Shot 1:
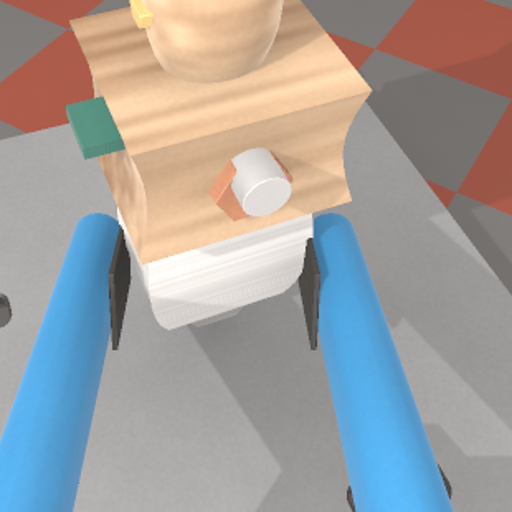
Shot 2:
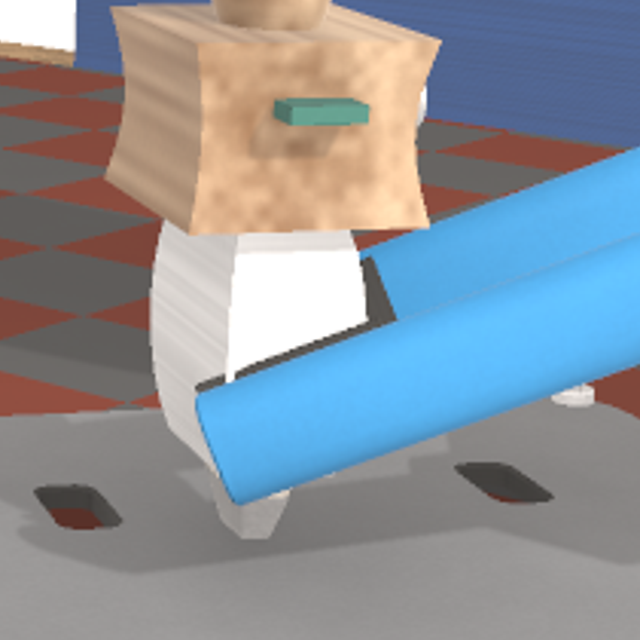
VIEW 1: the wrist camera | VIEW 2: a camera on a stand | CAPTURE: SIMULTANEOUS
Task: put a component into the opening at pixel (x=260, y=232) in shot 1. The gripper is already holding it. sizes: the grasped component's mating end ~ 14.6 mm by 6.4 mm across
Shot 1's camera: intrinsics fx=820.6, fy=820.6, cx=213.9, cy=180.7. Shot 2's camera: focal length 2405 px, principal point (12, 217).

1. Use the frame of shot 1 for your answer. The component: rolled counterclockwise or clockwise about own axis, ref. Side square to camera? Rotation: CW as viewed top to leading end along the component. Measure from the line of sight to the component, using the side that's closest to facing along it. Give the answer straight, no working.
counterclockwise

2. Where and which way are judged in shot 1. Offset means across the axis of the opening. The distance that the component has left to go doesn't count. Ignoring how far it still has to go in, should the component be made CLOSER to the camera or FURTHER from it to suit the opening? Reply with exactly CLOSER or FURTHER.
FURTHER

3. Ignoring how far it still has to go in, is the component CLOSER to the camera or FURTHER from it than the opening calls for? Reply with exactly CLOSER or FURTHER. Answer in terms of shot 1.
CLOSER

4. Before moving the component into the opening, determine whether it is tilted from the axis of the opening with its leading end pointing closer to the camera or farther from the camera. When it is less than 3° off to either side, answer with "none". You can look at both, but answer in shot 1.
none

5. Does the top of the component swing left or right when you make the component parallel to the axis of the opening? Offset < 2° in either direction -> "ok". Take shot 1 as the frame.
ok

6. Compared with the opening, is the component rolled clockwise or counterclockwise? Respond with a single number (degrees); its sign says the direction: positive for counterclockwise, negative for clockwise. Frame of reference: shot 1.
+1

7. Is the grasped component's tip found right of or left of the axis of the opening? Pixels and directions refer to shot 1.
left

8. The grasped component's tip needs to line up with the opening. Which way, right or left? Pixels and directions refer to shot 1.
right

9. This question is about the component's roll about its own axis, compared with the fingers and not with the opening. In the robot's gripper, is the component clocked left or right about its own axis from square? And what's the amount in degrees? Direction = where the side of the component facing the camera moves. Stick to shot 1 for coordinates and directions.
21° right
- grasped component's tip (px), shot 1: (213, 312)
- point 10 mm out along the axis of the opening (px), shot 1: (262, 199)
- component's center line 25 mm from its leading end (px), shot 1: (213, 225)
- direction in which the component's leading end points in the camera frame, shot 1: [0.00, 0.68, 0.73]
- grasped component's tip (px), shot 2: (244, 526)
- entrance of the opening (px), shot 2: (77, 506)
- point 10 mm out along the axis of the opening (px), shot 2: (79, 428)
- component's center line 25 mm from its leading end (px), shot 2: (254, 322)
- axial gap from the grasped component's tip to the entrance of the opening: 2 mm
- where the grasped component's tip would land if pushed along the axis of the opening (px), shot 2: (244, 543)
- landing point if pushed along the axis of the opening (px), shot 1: (213, 318)

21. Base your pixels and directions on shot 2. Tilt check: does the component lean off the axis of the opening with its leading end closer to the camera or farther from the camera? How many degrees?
0°

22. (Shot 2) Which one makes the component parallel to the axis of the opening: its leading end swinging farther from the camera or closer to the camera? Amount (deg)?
0°
